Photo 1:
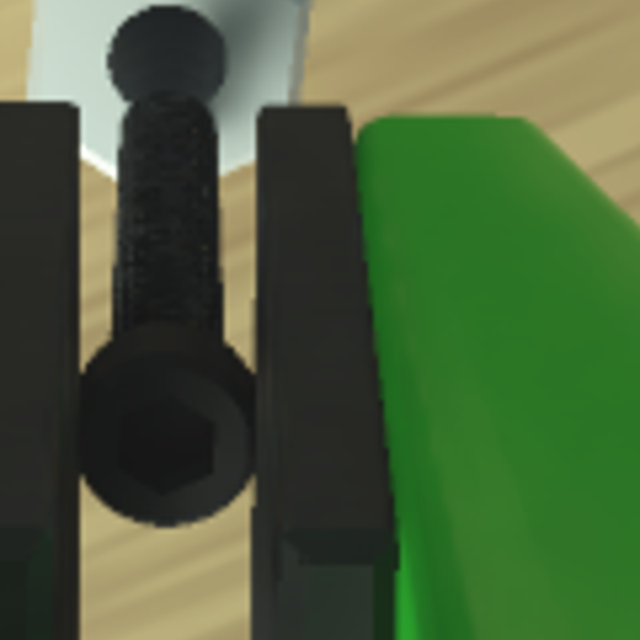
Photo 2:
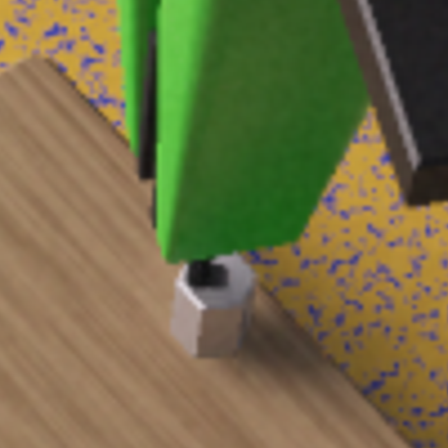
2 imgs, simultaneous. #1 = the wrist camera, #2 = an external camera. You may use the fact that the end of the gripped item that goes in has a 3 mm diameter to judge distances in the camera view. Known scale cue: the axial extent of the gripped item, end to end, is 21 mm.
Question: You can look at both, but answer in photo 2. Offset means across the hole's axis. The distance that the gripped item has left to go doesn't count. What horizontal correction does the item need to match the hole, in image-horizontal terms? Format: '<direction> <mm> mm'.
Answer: right 2.1 mm

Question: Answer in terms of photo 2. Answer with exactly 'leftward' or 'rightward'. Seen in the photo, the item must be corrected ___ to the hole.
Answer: rightward

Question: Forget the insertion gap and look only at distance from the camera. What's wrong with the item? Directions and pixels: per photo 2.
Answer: Too close to the camera.

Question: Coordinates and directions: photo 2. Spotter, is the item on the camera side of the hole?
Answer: Yes

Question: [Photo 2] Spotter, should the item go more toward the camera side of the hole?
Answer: No
